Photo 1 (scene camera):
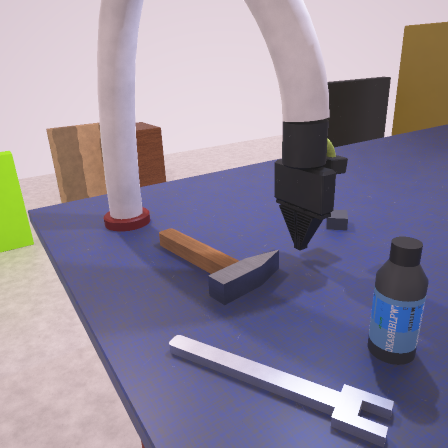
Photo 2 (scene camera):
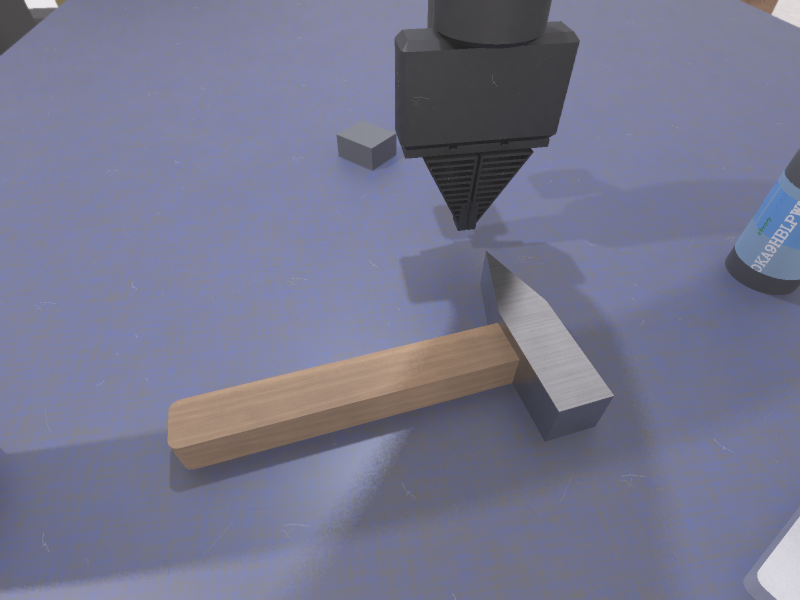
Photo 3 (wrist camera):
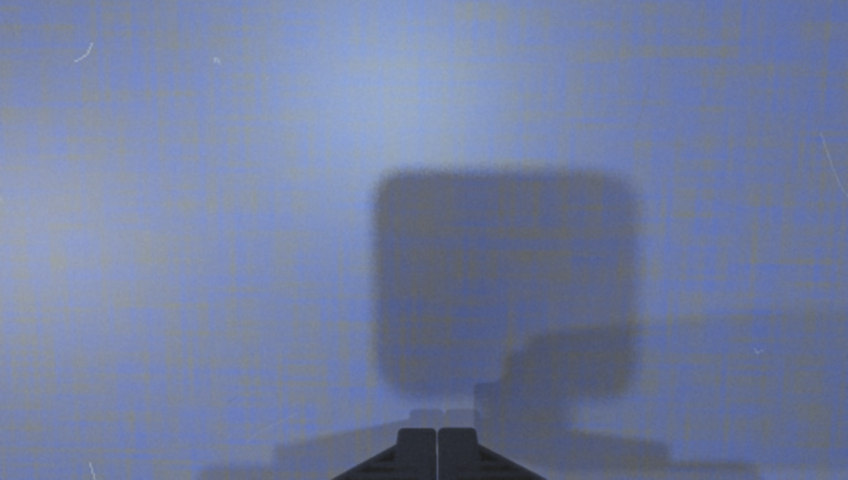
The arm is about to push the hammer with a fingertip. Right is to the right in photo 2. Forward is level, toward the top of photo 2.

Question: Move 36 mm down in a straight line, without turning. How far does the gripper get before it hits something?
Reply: About 21 mm
